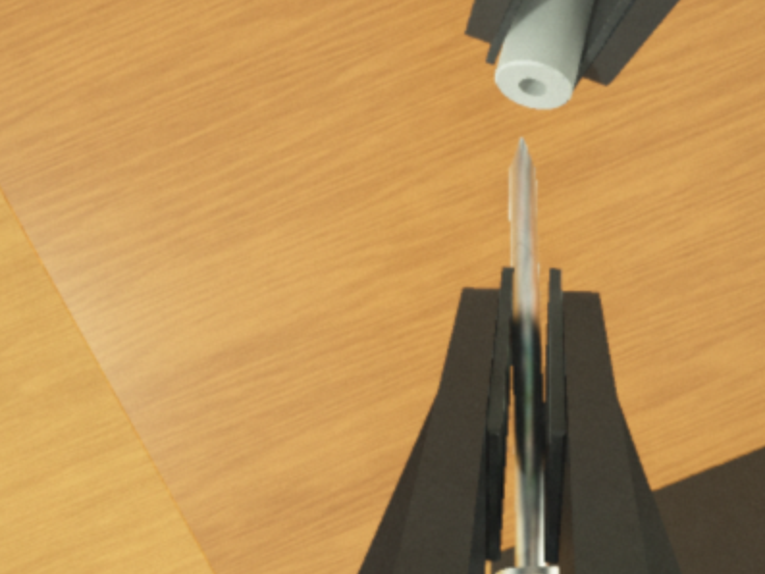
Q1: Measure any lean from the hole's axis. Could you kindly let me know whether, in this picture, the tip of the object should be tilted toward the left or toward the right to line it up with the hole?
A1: The tip should be tilted toward the right.

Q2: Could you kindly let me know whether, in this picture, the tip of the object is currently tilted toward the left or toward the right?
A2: The tip is tilted toward the left.

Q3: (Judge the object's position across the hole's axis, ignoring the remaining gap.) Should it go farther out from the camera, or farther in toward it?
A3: Farther out from the camera, 2.2 mm.

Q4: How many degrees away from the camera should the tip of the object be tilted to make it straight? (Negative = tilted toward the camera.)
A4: -12°

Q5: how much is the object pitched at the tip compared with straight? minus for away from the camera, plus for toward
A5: -12°
